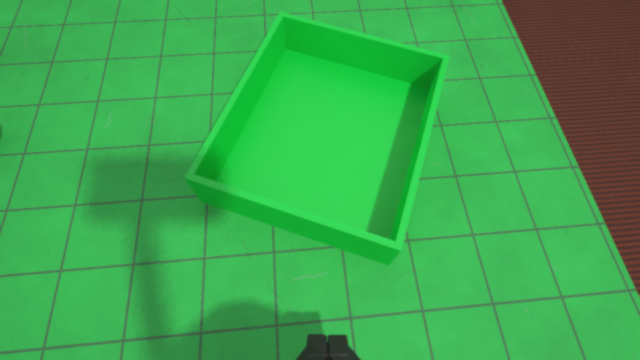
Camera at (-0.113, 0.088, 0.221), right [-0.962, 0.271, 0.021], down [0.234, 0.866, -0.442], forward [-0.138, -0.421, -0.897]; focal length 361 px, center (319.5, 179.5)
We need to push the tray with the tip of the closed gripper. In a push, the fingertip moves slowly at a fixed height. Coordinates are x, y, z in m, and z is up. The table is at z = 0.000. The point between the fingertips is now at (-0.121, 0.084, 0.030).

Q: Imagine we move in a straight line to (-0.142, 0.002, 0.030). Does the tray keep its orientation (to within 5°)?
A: Yes

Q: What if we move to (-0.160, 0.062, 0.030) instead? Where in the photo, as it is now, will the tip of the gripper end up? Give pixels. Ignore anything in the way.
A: (386, 277)

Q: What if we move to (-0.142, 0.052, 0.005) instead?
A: (343, 277)

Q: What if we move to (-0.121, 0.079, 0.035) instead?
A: (324, 332)

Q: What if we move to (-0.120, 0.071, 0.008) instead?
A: (315, 321)
